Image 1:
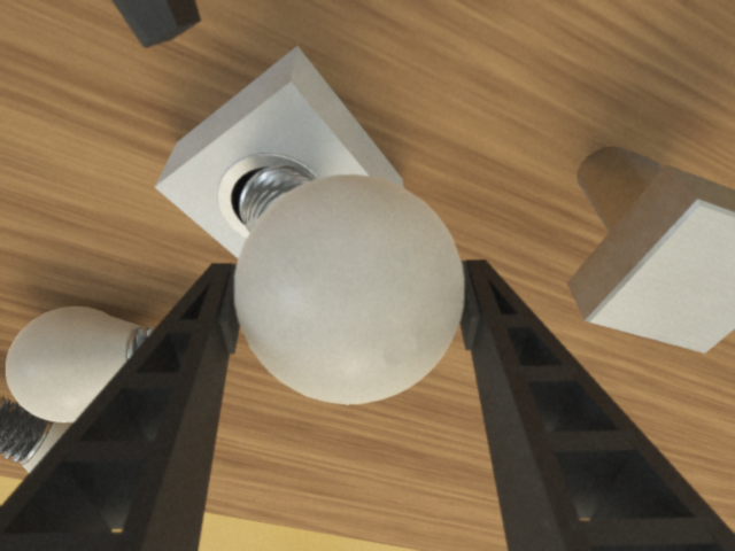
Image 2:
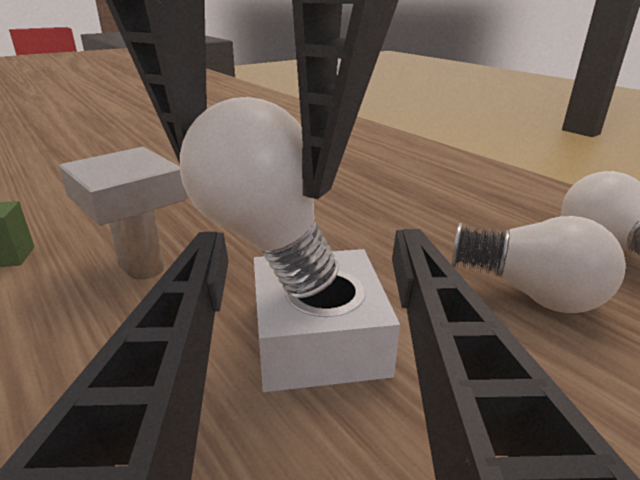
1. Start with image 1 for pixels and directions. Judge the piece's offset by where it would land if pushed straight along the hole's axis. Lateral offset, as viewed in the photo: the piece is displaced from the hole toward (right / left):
Right
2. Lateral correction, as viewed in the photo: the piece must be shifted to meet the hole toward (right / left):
Left
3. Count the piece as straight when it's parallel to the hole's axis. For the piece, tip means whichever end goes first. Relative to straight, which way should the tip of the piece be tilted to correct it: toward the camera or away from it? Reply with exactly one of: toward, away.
toward
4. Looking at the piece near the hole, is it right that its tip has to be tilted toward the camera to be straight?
Yes
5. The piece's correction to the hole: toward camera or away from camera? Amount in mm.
Away from camera, 5.9 mm.
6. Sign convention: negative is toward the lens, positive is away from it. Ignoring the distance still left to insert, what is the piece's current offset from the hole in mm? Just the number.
-5.9
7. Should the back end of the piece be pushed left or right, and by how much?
Left, 18°
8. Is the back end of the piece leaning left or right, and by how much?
Right, 18°
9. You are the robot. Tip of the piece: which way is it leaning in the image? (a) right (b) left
b
